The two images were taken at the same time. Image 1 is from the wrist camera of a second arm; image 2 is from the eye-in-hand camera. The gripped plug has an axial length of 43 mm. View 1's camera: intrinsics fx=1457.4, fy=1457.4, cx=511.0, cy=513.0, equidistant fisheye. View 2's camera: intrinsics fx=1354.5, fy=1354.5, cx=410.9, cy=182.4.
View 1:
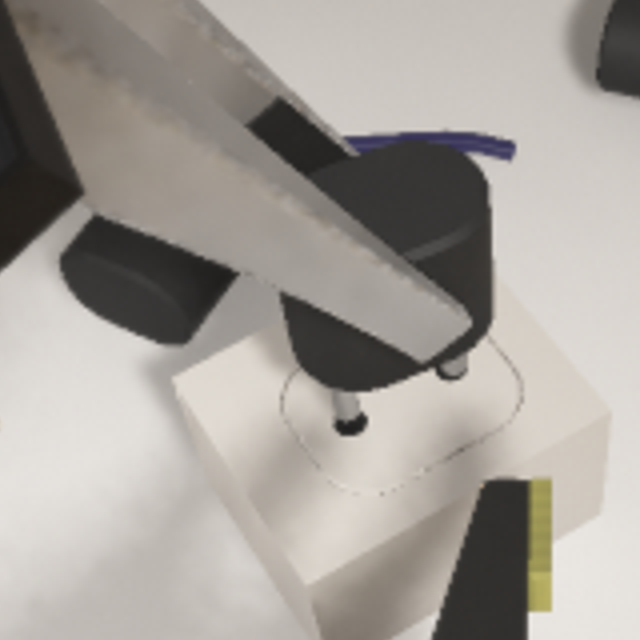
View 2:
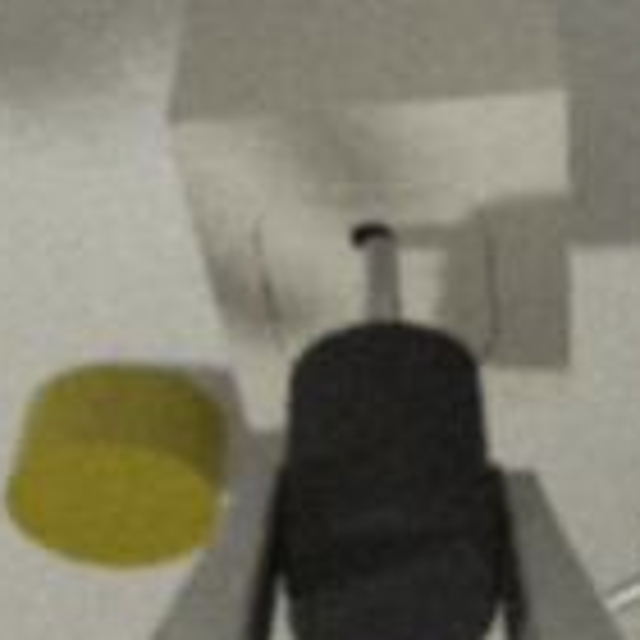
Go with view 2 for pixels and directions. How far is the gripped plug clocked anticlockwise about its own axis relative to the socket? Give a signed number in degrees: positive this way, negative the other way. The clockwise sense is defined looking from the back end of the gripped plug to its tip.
-6
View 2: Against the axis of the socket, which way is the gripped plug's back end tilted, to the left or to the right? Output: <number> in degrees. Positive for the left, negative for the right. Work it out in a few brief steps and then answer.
Tip at [379, 300]
30 mm back along its center line: [388, 499]
If it were straight, that would be at [378, 498]
The difference has a component of 10.3 px to the right
At about 9.06 px/mm, that's 10.3 / 9.06 = 1.1 mm
Its back end leans asin(1.1 / 30) = 2° that way, so its tip points to the left
Answer: -2
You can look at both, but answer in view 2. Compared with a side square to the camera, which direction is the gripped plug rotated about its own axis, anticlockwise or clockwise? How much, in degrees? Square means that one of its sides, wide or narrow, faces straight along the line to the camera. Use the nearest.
Clockwise, 2°
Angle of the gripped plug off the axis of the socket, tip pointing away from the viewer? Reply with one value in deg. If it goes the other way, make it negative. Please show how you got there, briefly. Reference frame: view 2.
If it were straight, the gripped plug would be seen about 47° from end-on
It's seen about 47° from end-on
Its back end leans 47 - 47 = 0°
Answer: 0
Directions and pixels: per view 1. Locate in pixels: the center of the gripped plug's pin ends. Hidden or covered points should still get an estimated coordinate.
[401, 388]
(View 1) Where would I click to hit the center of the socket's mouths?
[401, 394]
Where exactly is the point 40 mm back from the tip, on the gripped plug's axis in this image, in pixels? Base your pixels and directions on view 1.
[379, 218]
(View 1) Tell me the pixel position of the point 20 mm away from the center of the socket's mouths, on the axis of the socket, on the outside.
[392, 320]
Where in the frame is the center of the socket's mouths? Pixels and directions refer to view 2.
[379, 291]
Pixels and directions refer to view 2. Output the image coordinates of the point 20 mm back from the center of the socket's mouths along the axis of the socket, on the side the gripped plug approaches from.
[378, 415]
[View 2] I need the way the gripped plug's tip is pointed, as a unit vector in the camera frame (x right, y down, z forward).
[-0.05, -0.67, 0.74]
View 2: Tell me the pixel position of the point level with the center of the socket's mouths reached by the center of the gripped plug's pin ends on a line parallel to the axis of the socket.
[380, 291]
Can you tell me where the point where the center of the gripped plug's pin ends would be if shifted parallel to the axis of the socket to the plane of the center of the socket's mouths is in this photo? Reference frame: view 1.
[401, 393]
